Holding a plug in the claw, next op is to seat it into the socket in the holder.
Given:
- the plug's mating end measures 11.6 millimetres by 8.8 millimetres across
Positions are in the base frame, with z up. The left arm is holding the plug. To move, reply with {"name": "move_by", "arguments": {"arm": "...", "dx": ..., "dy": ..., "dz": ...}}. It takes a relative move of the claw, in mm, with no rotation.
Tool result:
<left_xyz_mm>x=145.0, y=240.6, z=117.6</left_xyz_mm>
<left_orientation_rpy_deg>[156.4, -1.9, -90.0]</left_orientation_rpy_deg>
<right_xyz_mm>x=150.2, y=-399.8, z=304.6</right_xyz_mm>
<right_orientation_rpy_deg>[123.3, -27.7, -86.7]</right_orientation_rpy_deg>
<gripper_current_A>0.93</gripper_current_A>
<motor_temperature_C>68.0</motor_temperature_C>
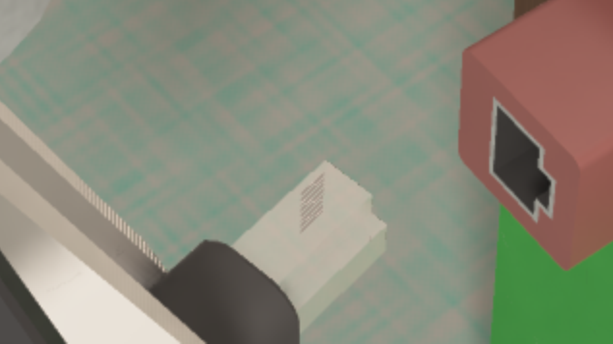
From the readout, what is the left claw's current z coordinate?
117.6
